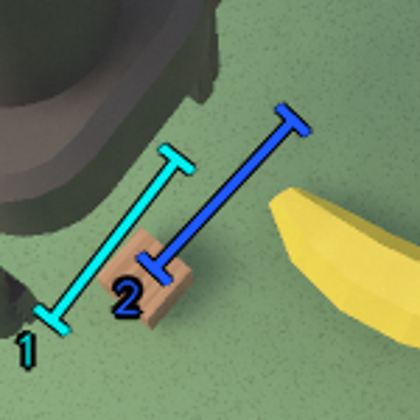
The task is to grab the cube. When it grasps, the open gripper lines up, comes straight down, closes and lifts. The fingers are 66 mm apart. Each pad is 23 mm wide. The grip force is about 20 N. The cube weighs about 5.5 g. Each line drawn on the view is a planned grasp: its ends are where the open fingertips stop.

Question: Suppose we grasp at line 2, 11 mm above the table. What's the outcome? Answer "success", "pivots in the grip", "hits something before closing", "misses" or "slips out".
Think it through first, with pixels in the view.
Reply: Open fingertips: (154, 268) and (293, 120)
Way in: a finger hits the cube at (127, 242).
Answer: hits something before closing
